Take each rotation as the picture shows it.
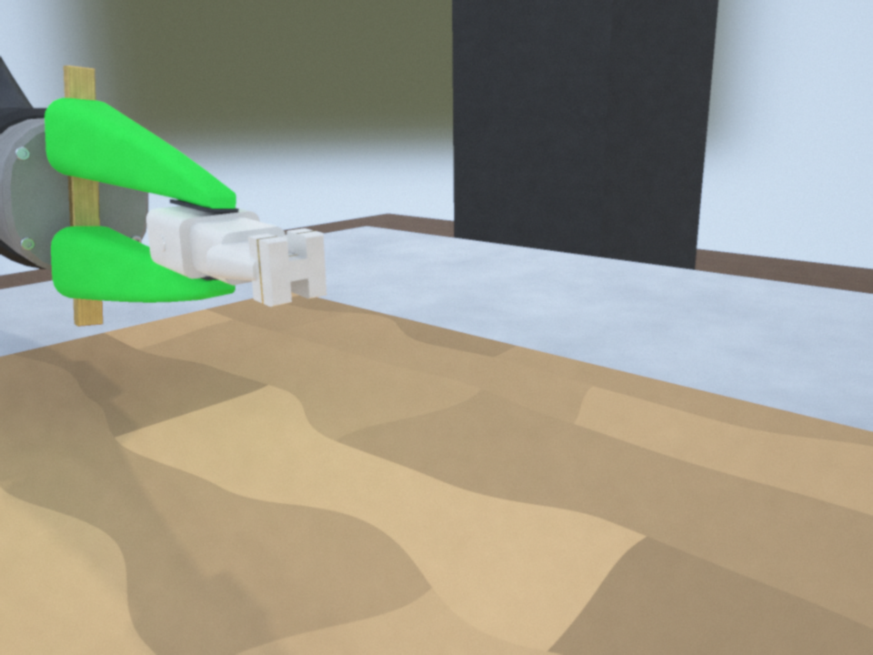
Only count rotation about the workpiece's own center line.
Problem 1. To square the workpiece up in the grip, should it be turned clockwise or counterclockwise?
Clockwise
